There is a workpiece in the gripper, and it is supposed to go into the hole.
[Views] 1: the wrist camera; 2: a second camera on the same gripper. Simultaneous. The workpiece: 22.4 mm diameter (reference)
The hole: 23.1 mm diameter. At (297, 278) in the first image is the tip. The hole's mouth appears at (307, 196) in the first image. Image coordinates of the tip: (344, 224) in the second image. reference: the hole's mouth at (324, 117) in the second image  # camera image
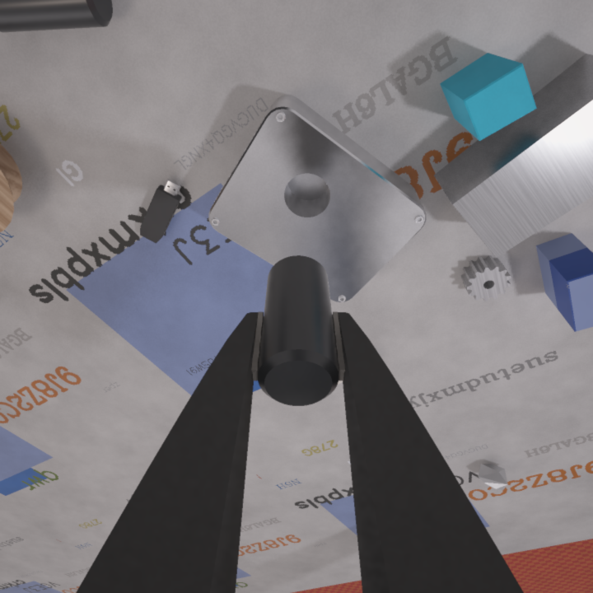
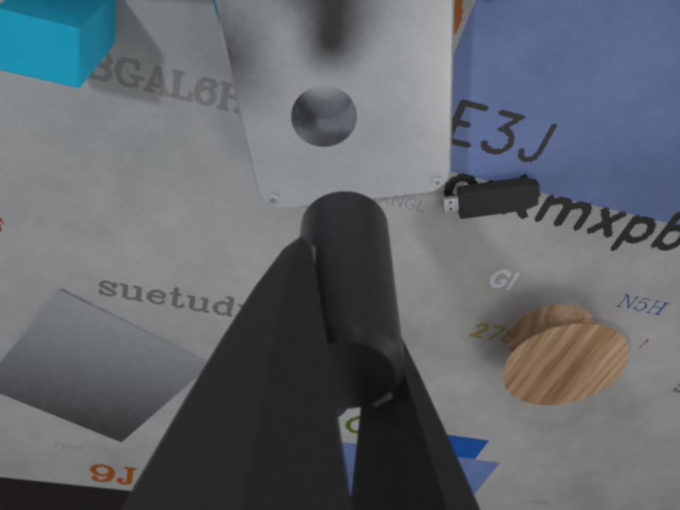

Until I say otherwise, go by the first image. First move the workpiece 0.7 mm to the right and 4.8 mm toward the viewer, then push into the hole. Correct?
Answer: No. Tilt the workpiece's rear end 3° to the left, pivoting on its tip. Then make that move, and push it straight in.
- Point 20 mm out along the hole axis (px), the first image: (305, 213)
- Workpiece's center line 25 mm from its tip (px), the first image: (298, 321)
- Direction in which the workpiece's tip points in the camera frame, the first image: [0.00, -0.59, 0.80]
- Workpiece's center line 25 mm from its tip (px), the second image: (344, 287)
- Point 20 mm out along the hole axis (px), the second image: (324, 144)
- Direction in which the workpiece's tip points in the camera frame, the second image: [0.00, -0.59, 0.80]
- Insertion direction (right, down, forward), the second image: [-0.03, -0.63, 0.78]
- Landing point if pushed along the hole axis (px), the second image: (336, 110)
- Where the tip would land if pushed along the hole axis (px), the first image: (304, 205)
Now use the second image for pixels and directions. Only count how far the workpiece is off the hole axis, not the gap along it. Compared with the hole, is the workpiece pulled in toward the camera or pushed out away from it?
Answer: Pulled in
